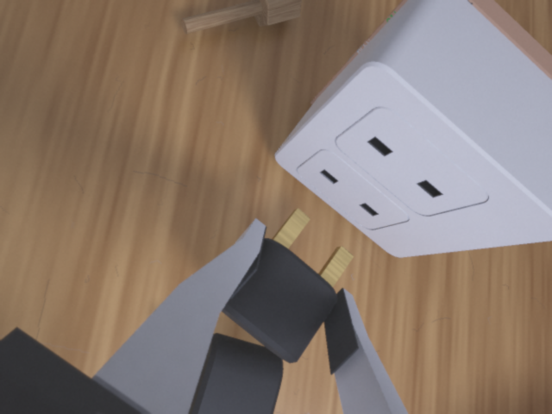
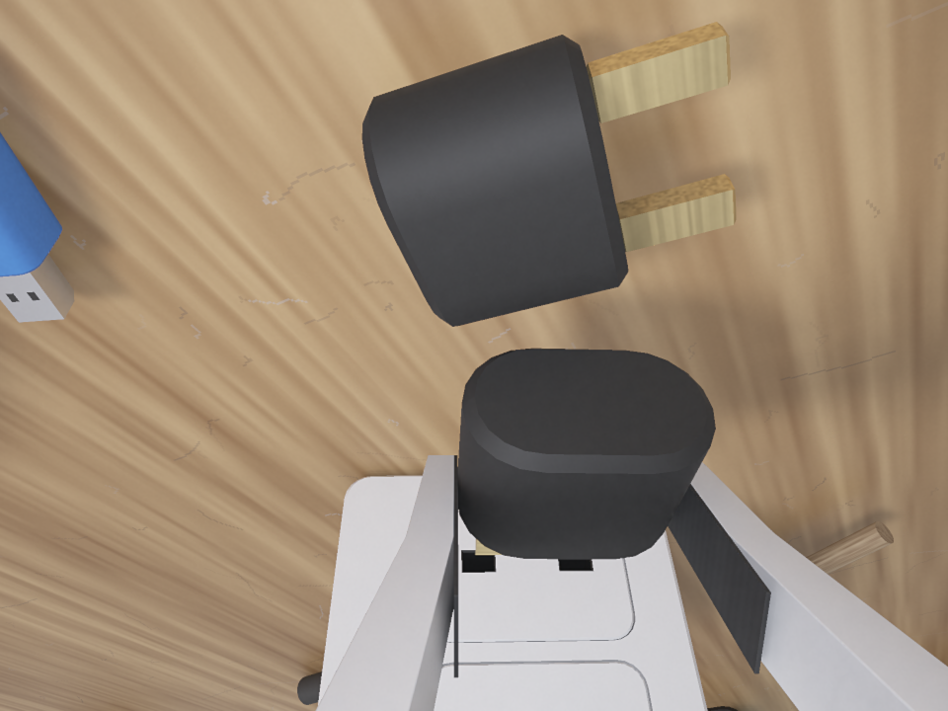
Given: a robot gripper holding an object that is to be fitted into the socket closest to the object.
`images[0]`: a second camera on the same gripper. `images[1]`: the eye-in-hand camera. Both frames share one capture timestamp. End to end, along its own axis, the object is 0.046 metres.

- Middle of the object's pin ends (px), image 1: [324, 232]
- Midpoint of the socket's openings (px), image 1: [349, 193]
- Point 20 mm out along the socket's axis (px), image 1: [324, 231]
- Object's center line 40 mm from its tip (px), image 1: [261, 320]
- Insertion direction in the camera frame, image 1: [0.56, -0.77, 0.32]
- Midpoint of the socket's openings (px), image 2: [526, 560]
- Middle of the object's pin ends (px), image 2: [548, 546]
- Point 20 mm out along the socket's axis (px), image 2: [533, 516]
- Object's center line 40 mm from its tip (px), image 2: [584, 422]
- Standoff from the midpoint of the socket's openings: 23 mm
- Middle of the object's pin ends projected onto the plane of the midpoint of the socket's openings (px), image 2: [538, 596]
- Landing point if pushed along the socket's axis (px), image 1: [355, 185]
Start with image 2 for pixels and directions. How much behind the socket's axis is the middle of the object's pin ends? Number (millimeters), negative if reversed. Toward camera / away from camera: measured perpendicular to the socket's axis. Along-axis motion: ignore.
-8
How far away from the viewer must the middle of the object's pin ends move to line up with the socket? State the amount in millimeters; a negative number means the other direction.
8
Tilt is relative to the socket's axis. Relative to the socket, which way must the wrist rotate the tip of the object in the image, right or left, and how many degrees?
Right, 2 degrees
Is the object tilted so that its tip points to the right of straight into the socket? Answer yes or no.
no
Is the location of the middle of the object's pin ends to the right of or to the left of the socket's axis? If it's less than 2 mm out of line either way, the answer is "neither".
Right
